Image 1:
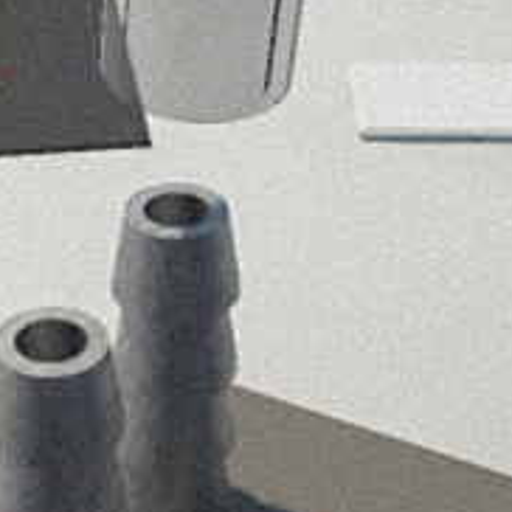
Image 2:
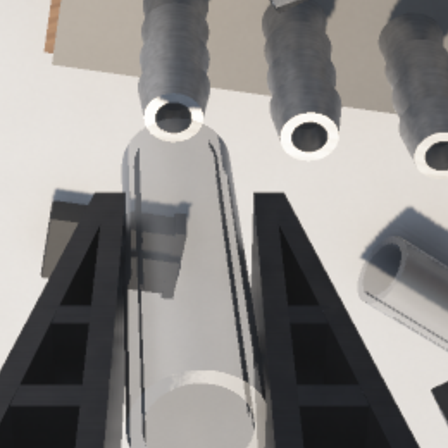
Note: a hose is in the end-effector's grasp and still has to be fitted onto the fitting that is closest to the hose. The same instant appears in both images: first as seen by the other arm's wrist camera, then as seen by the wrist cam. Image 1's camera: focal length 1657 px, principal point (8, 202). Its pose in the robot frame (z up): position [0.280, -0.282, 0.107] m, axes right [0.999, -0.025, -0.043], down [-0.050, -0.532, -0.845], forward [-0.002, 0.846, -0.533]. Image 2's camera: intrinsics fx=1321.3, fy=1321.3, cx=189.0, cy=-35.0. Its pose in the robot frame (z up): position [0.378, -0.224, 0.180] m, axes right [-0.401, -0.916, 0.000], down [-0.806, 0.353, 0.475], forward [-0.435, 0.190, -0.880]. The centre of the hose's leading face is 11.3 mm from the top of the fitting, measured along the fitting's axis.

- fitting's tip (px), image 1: (176, 209)
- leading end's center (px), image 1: (195, 72)
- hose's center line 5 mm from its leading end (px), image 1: (202, 7)
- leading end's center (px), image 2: (175, 164)
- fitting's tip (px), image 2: (173, 117)
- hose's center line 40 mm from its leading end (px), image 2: (196, 404)
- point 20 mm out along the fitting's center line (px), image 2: (171, 221)
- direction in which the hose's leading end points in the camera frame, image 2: [-0.06, -0.40, 0.92]
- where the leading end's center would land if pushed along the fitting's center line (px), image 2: (176, 109)
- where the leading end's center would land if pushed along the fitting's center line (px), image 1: (192, 215)

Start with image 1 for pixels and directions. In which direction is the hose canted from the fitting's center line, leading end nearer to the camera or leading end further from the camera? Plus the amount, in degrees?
further, 4.4°

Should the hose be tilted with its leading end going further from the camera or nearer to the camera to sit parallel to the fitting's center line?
nearer

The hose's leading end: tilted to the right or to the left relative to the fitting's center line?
left

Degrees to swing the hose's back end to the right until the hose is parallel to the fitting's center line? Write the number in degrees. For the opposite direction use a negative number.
-3.8

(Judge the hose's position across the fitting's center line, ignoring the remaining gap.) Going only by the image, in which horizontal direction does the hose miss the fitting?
Rightward

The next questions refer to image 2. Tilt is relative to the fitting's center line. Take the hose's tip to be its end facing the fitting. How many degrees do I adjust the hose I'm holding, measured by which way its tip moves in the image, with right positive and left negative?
3.1°
